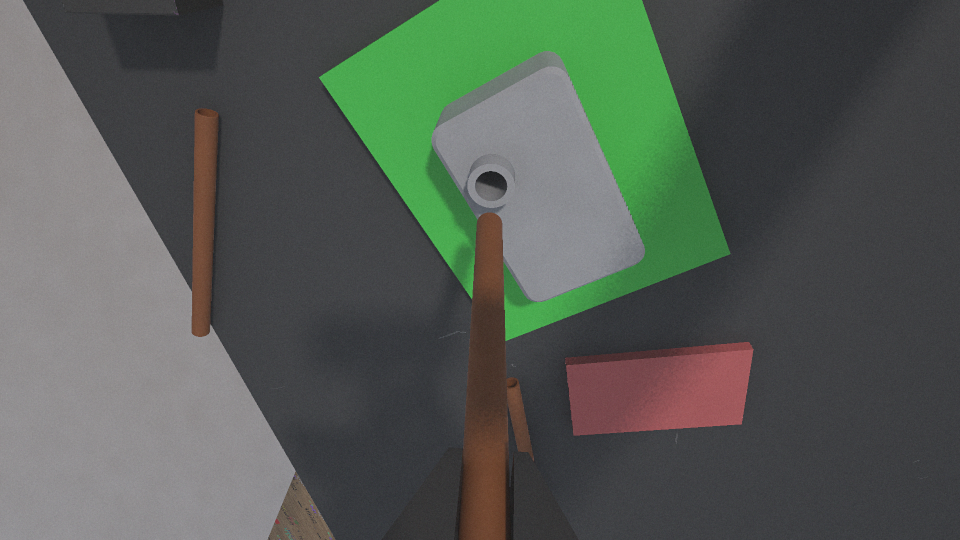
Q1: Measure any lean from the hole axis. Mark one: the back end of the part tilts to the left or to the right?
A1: right
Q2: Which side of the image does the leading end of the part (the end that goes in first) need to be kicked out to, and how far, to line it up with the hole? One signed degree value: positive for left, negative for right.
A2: -2°
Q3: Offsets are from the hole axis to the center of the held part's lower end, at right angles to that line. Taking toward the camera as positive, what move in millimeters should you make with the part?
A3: 10 mm
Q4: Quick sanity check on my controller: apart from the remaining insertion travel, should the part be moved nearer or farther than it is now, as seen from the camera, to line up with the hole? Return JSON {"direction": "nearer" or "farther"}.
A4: {"direction": "nearer"}
